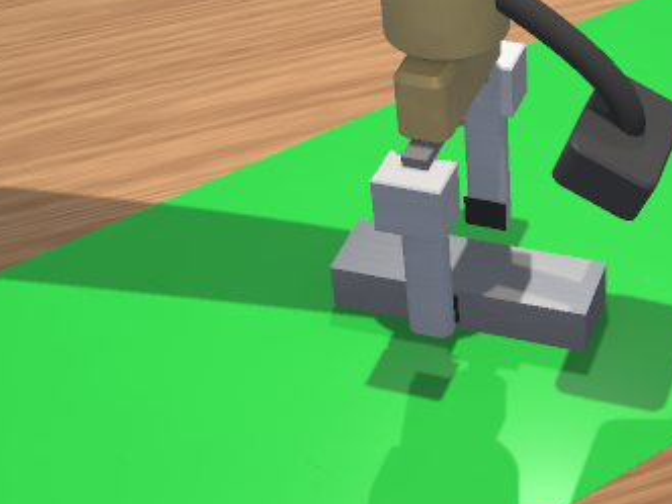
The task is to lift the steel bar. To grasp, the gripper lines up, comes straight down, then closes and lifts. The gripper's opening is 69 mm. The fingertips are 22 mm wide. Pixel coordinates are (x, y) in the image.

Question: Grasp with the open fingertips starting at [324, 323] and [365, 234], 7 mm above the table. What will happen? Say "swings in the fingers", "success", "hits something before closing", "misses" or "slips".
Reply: swings in the fingers
